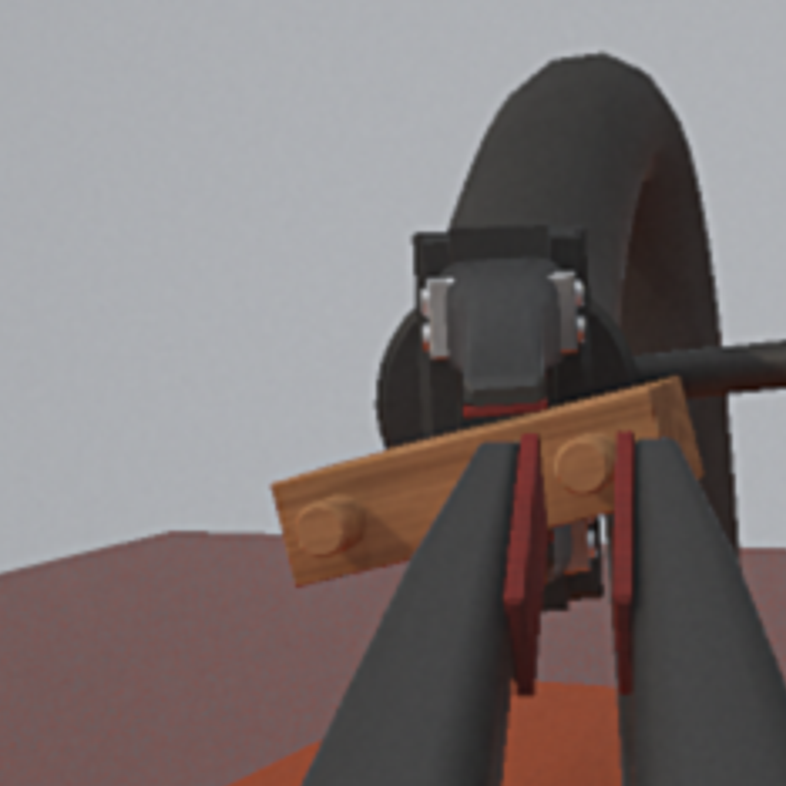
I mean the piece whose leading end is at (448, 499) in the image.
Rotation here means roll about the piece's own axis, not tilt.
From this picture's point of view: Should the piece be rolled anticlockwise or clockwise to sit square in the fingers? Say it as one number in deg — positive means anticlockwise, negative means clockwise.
-11.7
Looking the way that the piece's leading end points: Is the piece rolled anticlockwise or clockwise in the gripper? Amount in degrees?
clockwise, 11.7°
